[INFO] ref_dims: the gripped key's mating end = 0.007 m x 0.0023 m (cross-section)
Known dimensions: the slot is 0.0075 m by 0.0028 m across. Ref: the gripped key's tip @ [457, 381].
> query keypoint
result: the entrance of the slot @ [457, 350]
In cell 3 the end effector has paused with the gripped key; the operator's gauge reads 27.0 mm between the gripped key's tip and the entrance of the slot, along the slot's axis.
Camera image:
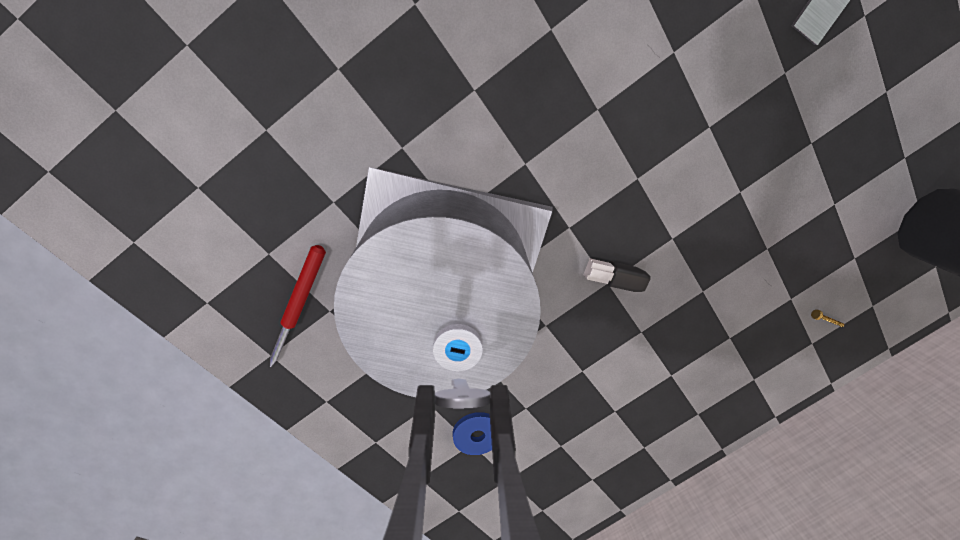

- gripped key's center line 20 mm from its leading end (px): [460, 389]
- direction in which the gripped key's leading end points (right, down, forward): [-0.09, 0.06, 0.99]
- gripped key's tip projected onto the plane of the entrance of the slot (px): [458, 348]

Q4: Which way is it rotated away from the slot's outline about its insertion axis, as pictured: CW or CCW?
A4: CCW

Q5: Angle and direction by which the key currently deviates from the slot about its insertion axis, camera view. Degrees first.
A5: 13° counterclockwise

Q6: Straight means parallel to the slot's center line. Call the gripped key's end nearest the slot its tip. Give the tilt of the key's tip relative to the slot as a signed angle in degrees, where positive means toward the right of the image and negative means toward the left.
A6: -3°

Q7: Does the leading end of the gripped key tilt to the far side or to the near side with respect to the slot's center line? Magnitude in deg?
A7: 27° to the far side

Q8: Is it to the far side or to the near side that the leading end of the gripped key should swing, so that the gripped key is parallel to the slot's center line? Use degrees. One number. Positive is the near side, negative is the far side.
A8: 27
